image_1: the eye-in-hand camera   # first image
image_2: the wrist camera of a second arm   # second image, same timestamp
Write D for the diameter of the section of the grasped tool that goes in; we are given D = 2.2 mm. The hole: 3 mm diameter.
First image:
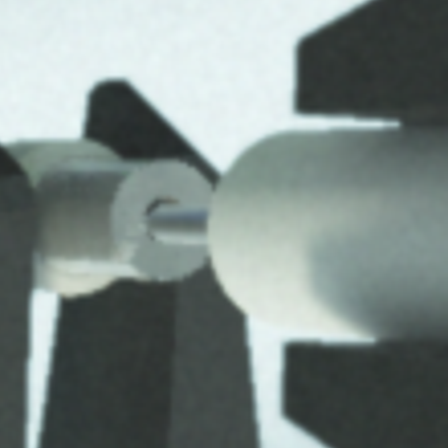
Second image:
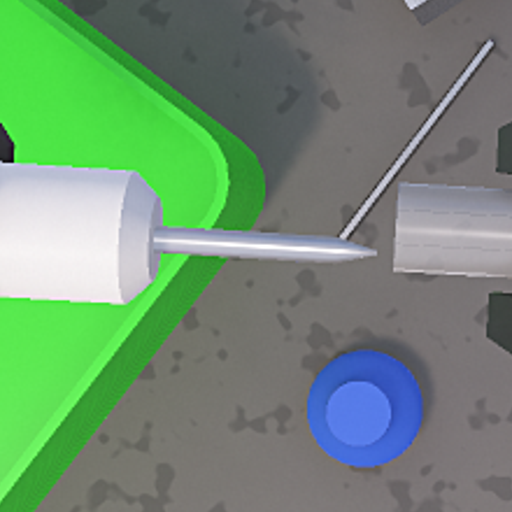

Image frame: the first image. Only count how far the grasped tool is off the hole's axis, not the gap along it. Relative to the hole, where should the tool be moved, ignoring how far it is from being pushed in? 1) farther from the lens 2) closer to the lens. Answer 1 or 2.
1
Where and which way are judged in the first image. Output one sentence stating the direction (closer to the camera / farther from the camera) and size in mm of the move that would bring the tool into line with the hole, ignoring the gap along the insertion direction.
Move it 2 mm farther from the camera.
